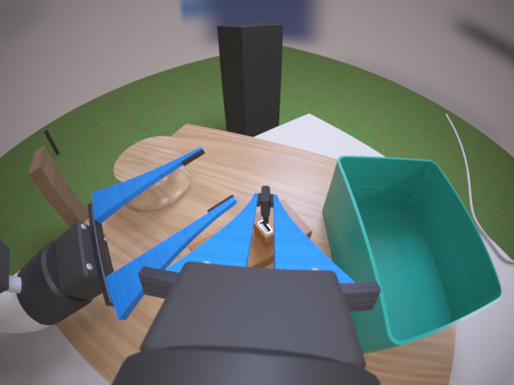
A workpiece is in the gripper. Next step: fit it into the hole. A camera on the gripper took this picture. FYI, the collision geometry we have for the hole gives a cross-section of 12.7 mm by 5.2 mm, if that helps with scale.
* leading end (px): [266, 218]
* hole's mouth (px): [265, 226]
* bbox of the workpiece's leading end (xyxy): [263, 212, 269, 224]
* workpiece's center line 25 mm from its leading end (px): [265, 197]
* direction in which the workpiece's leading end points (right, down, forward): [0.05, 0.71, 0.70]
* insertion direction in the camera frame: [0.01, 0.68, 0.73]
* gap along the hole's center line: 11.5 mm
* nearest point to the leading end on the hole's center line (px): [265, 218]
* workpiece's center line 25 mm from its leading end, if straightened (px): [266, 198]
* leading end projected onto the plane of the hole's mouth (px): [265, 226]
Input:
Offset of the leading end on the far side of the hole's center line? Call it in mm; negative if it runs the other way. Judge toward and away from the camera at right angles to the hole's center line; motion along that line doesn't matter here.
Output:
0.3
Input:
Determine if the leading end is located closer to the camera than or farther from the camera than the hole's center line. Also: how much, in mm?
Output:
farther, 0.3 mm
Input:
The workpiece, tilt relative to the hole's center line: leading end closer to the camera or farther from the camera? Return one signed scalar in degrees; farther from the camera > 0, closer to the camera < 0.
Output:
-2.5
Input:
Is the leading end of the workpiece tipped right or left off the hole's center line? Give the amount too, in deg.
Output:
right, 2.5°
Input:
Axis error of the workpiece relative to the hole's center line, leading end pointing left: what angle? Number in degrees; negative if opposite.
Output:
-2.5
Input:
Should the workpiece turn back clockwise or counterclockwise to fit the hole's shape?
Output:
counterclockwise
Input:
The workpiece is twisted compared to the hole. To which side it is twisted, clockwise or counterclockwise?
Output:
Clockwise
